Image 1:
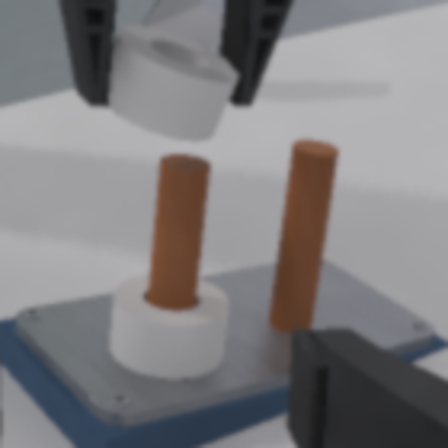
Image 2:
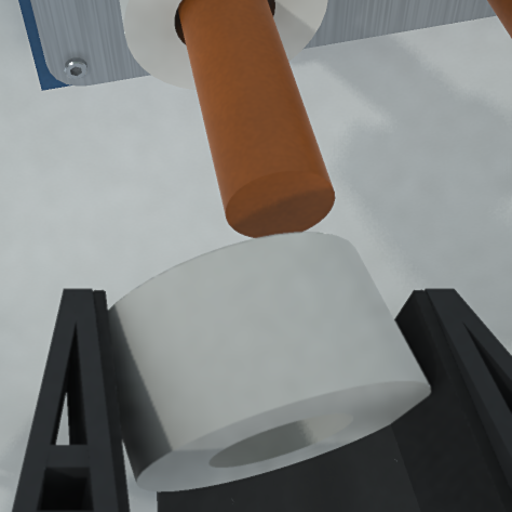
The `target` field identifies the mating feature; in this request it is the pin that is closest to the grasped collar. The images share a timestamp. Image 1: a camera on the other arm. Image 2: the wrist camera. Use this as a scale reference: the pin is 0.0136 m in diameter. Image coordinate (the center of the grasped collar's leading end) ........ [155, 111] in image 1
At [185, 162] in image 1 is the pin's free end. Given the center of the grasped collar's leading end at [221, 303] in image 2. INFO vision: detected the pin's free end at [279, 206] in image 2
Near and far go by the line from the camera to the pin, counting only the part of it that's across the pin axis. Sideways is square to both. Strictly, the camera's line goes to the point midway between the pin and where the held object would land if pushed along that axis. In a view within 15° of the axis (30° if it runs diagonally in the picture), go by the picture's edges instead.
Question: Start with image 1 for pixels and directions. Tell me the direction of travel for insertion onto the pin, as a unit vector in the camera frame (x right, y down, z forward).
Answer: [-0.09, 0.93, 0.37]
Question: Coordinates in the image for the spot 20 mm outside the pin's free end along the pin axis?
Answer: [192, 88]
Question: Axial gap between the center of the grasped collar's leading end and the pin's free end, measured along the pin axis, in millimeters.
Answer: 14.1 mm
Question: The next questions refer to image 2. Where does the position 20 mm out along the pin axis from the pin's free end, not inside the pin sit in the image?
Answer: [319, 344]
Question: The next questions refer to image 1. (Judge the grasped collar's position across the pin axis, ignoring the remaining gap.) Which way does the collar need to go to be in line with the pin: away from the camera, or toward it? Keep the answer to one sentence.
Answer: It needs to go away from the camera.
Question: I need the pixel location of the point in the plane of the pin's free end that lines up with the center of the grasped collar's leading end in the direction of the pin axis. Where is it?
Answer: [151, 164]
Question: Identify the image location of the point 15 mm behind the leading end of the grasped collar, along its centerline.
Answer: [176, 58]
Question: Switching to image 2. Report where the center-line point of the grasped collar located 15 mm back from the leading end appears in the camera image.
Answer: [274, 428]
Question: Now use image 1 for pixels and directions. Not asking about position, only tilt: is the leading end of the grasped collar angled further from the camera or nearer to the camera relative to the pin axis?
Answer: further
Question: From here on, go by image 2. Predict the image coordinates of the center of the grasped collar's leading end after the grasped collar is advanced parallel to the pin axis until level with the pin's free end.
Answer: [202, 210]
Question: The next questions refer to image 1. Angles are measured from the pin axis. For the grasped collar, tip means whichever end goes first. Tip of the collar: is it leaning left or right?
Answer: Left.
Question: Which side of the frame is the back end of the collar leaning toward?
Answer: Right
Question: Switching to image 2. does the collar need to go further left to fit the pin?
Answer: no
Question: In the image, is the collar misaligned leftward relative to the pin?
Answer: Yes
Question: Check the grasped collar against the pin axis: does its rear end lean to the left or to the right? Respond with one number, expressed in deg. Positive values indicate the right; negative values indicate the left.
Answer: 10
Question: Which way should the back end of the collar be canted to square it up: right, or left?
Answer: It should be canted left.
